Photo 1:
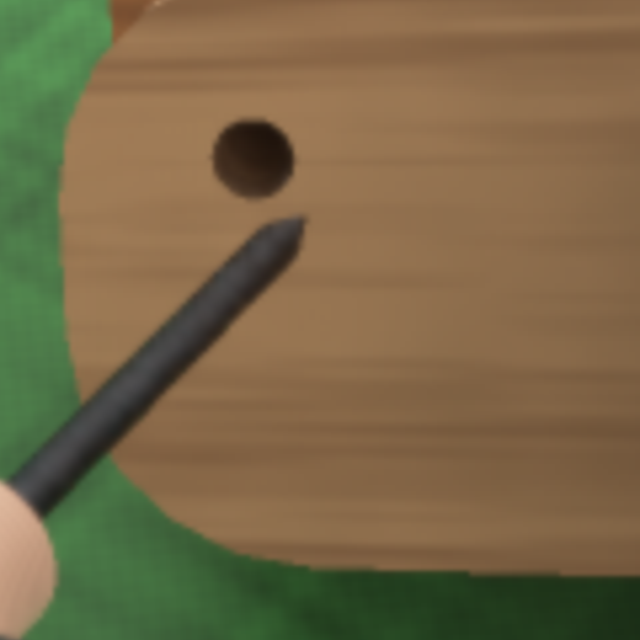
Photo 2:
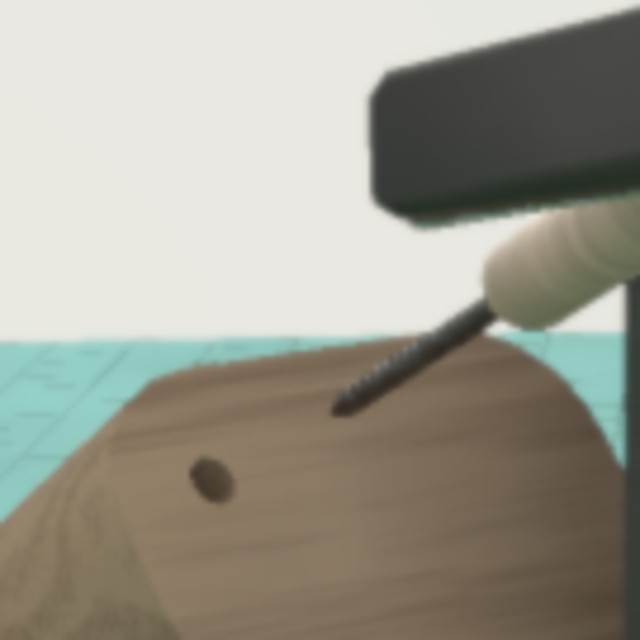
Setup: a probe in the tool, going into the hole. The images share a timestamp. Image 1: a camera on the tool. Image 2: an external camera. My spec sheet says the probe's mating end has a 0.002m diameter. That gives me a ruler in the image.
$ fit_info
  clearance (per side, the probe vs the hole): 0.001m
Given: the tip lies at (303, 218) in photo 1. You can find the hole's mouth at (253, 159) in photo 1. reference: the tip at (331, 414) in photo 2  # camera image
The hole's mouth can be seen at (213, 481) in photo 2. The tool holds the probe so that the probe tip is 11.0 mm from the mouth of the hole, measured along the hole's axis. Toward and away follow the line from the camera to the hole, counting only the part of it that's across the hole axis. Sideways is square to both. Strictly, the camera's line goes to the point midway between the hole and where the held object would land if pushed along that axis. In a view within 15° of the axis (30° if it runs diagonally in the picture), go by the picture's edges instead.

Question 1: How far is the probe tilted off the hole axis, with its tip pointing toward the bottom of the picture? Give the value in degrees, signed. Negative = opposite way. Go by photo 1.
-12

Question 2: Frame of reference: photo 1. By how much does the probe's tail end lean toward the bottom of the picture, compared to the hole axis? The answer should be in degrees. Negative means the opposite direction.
12

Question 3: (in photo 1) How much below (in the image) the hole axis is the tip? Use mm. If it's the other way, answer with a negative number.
1

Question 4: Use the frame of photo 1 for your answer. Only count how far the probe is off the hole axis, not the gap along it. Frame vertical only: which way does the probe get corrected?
Toward the top

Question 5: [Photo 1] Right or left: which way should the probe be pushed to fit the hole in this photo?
It should be pushed to the left.

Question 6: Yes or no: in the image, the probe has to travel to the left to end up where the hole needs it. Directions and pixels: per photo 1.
Yes
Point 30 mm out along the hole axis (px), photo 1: (178, 286)
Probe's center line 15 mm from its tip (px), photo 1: (172, 350)
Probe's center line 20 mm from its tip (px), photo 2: (443, 340)
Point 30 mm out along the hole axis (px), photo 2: (444, 275)
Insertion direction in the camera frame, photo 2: [-0.41, 0.43, 0.81]
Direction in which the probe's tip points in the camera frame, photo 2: [-0.21, 0.18, 0.96]
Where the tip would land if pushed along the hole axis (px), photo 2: (250, 485)
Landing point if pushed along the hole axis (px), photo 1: (322, 175)

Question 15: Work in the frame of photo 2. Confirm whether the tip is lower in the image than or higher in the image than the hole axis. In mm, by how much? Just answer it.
Lower, 2 mm

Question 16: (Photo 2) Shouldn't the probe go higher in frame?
Yes
